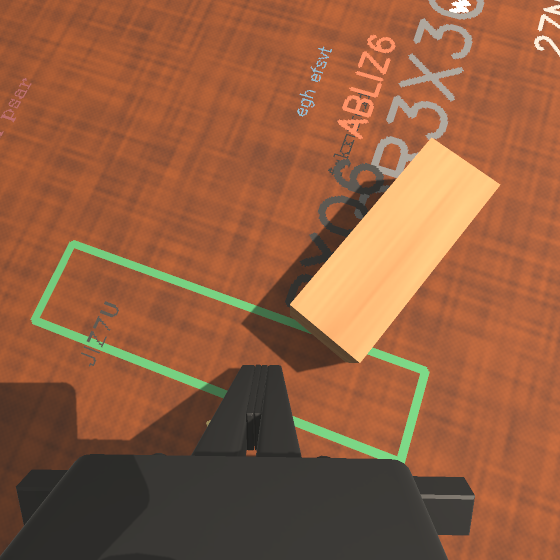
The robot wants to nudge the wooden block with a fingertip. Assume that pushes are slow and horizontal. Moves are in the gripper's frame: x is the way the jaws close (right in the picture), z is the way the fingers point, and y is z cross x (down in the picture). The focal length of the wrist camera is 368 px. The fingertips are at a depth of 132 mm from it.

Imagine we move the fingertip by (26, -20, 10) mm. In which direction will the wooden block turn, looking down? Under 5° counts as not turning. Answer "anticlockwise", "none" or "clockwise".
none

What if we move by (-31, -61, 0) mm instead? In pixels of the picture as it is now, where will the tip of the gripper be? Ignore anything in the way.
(161, 205)

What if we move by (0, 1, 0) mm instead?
(261, 381)

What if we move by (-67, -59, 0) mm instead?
(54, 213)
